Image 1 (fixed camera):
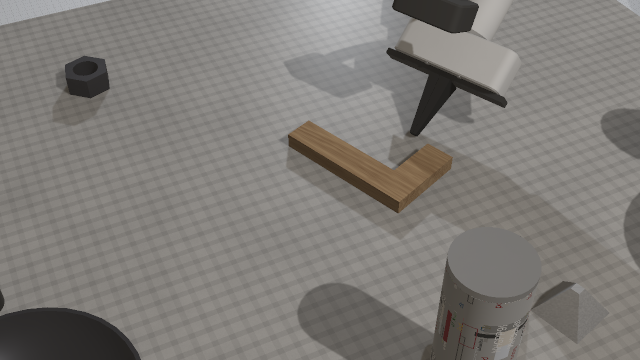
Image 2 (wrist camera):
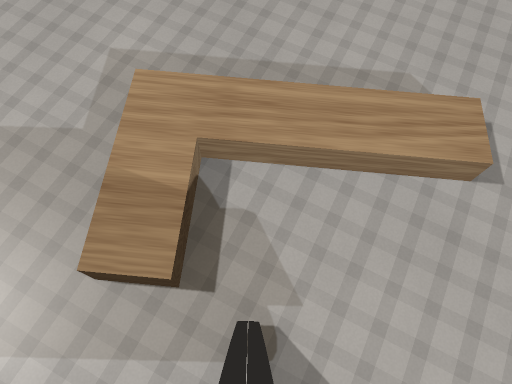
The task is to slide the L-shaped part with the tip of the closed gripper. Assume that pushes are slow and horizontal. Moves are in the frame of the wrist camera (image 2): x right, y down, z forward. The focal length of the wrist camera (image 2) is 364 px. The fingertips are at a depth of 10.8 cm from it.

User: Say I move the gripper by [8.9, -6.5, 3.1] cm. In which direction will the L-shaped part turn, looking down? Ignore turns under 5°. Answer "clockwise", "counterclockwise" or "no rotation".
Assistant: counterclockwise

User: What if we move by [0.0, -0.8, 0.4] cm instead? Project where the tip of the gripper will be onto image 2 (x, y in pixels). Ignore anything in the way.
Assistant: [248, 298]

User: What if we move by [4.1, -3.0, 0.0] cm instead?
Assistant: [385, 228]
